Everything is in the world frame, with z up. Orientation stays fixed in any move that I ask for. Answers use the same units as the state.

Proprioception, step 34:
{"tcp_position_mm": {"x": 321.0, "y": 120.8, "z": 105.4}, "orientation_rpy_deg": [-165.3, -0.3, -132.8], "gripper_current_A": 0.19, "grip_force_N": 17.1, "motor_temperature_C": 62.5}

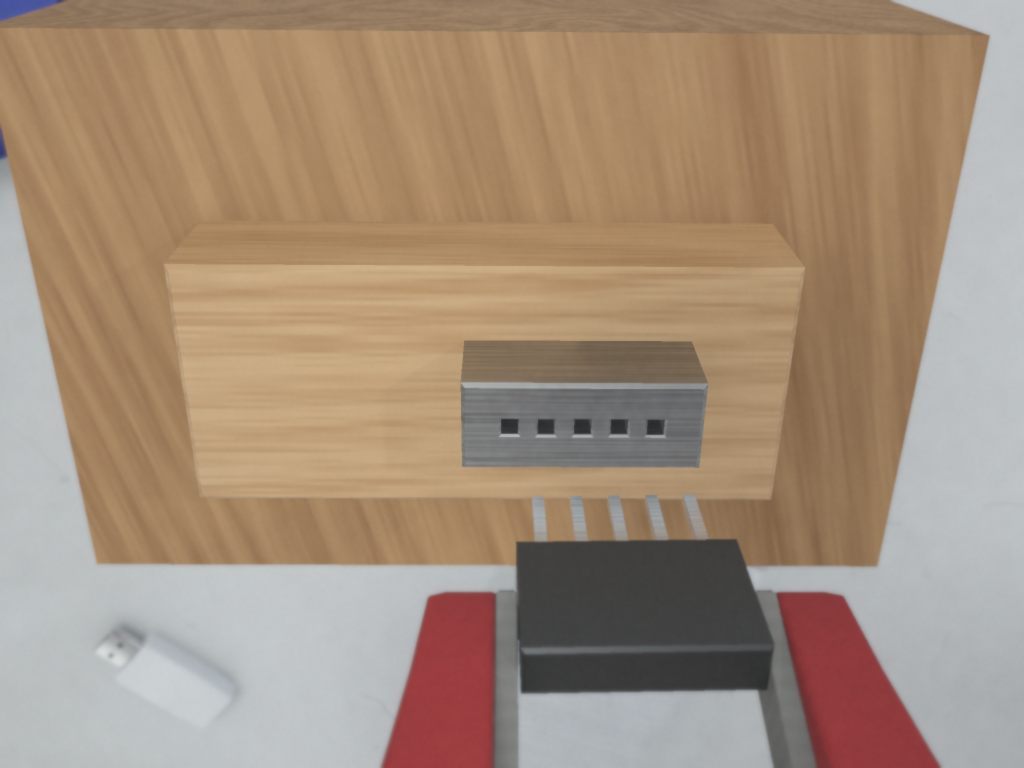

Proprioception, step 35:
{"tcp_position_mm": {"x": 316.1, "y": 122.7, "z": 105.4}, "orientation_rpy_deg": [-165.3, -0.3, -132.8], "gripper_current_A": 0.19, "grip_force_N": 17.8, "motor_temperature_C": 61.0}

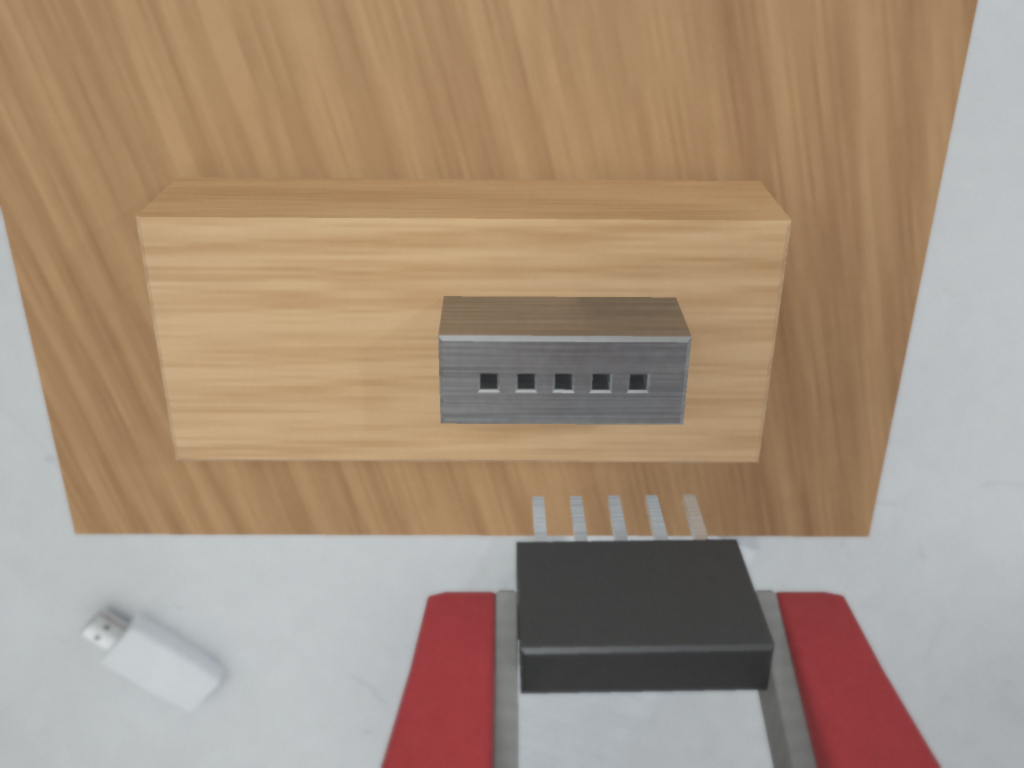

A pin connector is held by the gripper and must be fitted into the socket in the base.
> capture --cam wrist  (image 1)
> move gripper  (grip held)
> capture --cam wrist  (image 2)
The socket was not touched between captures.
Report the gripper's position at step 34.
{"x": 321.0, "y": 120.8, "z": 105.4}

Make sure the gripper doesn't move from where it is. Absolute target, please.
{"x": 316.1, "y": 122.7, "z": 105.4}
